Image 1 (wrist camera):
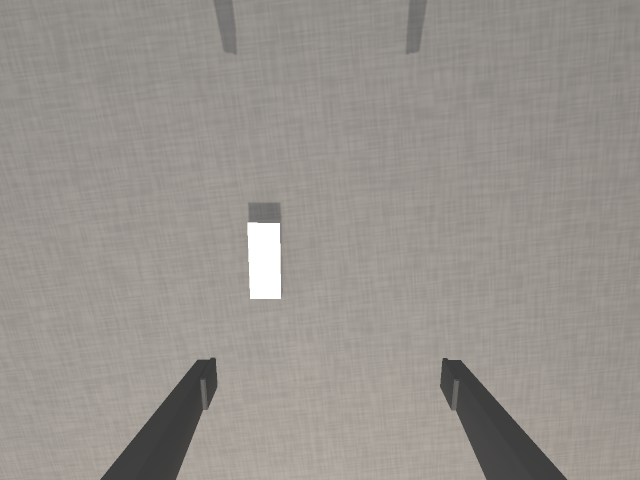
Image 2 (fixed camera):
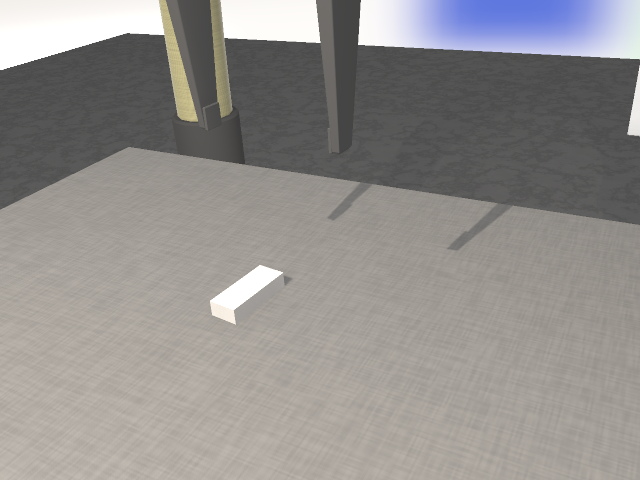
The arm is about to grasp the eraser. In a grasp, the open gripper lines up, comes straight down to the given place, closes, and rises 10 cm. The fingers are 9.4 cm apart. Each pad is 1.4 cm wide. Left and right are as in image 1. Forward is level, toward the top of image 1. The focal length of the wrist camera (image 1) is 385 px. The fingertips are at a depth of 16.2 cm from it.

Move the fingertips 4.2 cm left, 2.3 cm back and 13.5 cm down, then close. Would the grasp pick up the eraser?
Yes.

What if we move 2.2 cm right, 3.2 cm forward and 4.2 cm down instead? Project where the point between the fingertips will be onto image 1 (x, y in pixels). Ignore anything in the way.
(371, 267)

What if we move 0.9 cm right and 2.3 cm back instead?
(349, 419)

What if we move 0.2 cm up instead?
(328, 375)

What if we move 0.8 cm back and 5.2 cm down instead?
(327, 330)

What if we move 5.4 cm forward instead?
(329, 248)

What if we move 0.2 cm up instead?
(328, 375)
